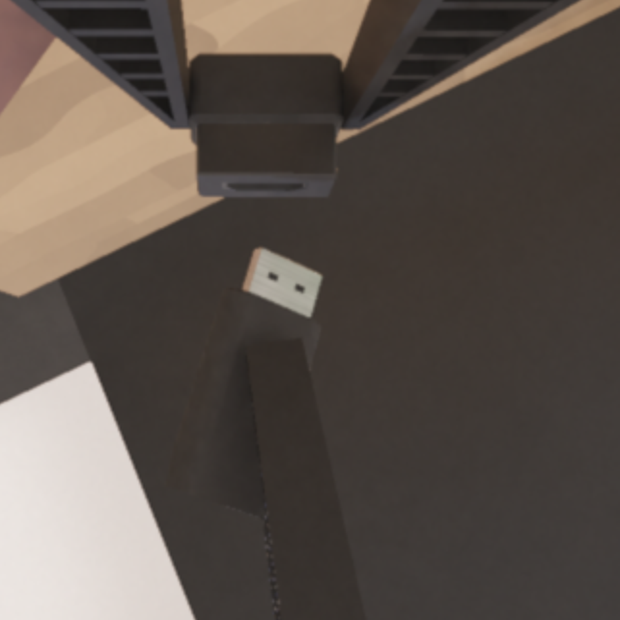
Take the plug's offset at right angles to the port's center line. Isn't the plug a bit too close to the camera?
No
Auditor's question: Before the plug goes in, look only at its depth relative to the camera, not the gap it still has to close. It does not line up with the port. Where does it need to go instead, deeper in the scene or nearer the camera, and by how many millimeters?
Nearer the camera, 4 mm
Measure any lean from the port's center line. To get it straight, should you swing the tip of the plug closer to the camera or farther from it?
closer
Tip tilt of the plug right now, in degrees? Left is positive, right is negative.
-17°
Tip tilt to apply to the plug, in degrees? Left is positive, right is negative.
+17°
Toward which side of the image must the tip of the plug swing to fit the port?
Left
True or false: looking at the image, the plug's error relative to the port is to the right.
True
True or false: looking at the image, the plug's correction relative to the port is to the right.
False
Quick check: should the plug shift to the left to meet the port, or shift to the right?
It should shift to the left.
